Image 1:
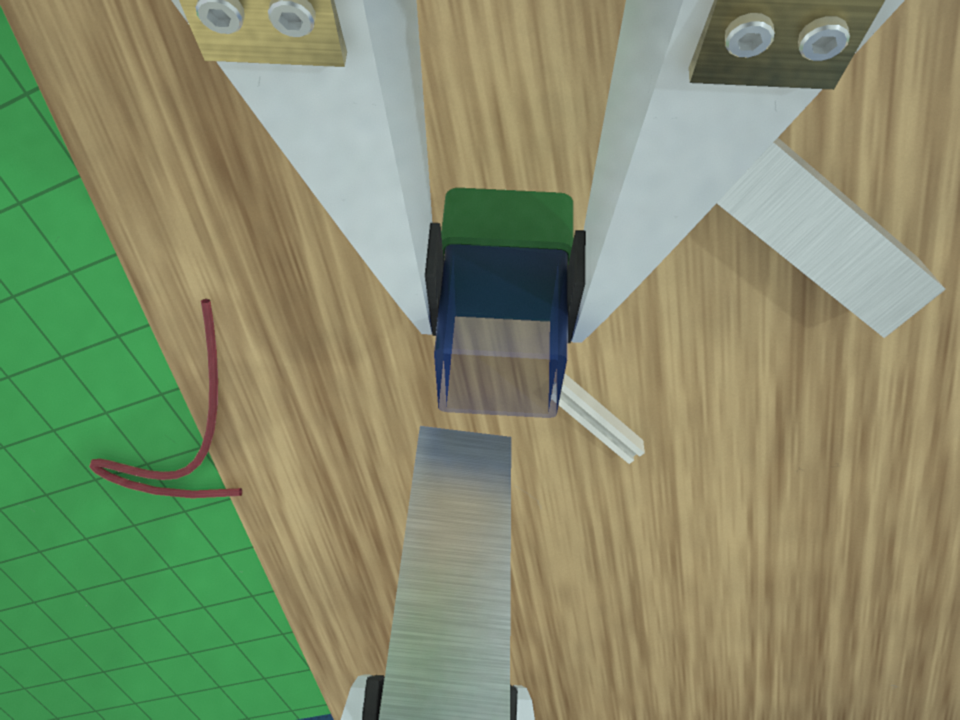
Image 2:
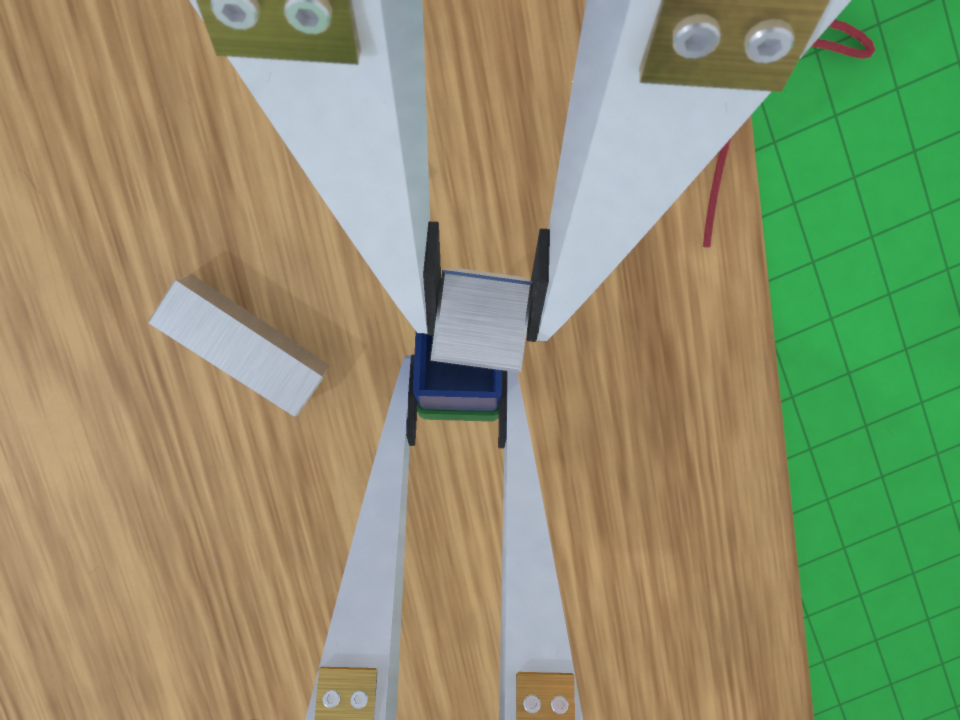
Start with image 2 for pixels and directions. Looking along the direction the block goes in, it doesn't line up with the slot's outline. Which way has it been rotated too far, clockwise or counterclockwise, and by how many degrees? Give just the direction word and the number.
clockwise 6.2
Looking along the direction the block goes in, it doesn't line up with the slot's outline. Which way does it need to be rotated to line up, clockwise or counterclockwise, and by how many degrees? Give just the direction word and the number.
counterclockwise 6.2
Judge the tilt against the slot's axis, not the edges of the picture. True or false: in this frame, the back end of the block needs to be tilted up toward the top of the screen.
True
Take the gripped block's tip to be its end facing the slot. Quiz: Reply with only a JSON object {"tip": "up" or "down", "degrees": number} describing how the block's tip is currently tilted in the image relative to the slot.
{"tip": "up", "degrees": 19.3}
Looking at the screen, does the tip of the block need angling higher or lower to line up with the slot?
Lower
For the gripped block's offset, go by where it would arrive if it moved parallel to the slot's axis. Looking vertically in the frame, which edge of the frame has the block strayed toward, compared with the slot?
The top edge
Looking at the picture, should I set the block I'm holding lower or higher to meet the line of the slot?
lower
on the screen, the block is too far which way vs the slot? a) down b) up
b
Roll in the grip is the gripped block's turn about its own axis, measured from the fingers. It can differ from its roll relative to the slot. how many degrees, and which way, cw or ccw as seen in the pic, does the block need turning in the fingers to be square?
4.1° ccw
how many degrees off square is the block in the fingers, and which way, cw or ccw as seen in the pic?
4.1° cw
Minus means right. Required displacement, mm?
8.6 mm
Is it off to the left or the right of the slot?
right
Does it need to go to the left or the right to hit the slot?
left
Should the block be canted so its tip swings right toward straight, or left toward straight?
Left
